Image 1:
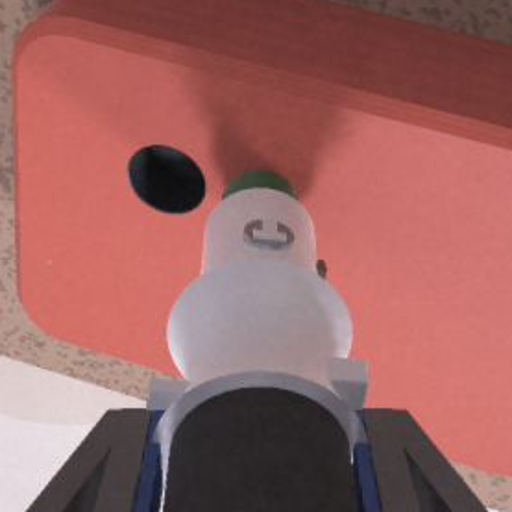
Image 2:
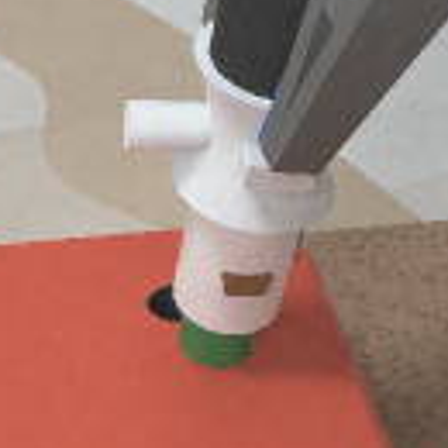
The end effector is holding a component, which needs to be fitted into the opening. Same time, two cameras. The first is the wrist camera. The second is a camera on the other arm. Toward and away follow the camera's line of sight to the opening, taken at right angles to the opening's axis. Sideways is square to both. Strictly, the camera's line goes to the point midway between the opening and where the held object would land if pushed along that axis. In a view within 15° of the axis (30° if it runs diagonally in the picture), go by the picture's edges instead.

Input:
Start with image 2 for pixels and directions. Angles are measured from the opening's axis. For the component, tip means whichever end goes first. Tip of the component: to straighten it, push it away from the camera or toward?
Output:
Toward
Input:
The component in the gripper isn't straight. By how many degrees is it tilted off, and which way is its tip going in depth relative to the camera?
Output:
13°, tip away from the camera
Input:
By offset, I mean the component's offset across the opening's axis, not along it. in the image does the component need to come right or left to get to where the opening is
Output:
left
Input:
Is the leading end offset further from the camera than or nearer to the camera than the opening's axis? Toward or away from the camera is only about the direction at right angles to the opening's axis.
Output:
nearer
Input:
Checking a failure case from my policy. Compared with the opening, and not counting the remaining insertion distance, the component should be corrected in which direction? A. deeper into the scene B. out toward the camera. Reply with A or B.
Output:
A
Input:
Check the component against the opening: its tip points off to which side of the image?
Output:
Left
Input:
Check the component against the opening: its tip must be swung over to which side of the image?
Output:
Right
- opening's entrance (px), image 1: (166, 180)
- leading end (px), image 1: (259, 201)
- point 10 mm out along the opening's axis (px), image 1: (137, 228)
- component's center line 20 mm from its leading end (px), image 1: (259, 300)
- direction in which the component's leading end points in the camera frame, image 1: [0.00, -0.44, 0.90]
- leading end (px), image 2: (215, 342)
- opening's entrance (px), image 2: (187, 301)
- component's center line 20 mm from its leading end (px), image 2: (244, 218)
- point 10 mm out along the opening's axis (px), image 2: (185, 233)
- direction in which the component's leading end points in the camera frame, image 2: [-0.09, 0.70, 0.70]
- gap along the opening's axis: 1.4 mm
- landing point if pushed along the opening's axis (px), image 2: (215, 351)
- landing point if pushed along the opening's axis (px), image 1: (262, 194)
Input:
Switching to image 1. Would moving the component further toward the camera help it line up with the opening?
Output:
No
